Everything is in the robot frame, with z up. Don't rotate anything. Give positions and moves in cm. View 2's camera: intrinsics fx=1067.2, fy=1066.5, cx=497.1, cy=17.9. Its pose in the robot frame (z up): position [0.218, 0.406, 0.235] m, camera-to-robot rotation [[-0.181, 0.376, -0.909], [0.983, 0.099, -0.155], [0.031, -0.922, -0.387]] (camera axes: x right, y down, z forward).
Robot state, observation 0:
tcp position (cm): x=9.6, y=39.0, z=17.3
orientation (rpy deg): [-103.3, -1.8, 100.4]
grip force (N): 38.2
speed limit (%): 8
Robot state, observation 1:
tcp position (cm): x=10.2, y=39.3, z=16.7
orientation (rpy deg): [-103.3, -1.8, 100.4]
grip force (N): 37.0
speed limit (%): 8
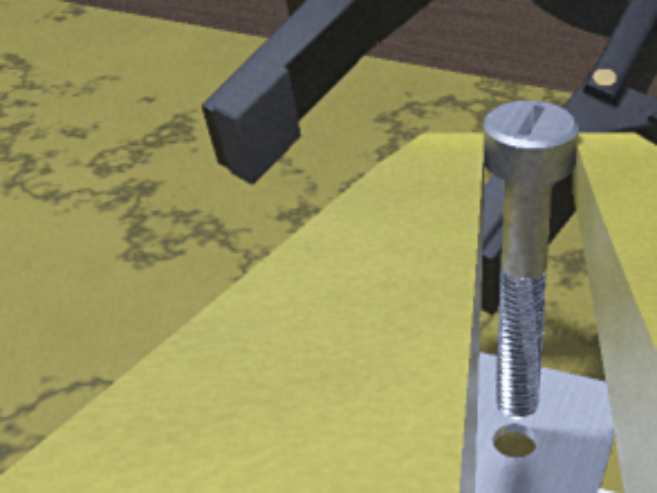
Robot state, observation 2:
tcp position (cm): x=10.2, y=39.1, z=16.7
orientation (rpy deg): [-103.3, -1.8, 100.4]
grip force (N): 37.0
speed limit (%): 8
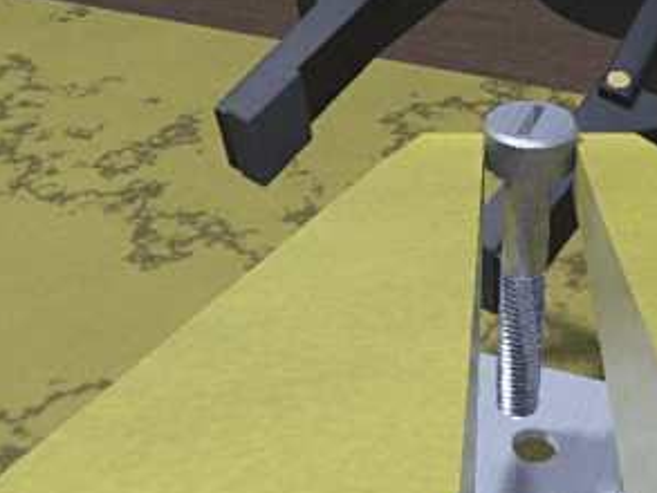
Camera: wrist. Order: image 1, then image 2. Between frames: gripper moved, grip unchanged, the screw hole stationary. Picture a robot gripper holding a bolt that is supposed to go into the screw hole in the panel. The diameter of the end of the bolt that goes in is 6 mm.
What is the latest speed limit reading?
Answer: 8%
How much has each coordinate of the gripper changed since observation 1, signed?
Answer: x=0.0, y=-0.2, z=0.0
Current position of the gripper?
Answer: x=10.2, y=39.1, z=16.7
